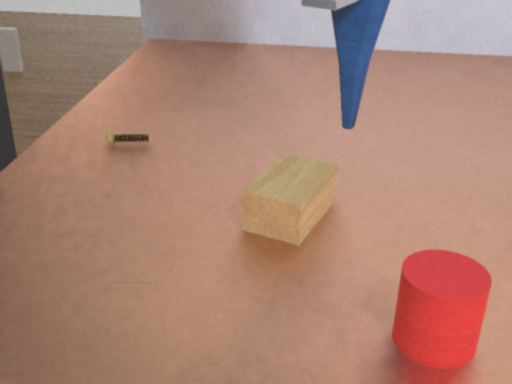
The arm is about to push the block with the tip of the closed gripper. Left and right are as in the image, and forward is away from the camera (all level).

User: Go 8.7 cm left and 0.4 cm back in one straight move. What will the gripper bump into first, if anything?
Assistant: Nothing
